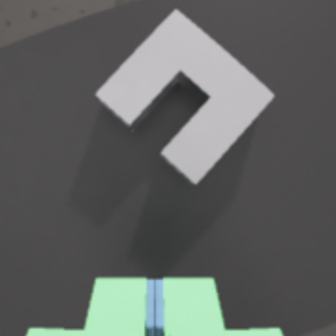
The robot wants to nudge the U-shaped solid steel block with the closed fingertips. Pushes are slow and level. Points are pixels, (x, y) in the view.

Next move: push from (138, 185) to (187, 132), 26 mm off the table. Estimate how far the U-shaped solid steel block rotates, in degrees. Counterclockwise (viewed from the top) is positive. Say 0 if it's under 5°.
25
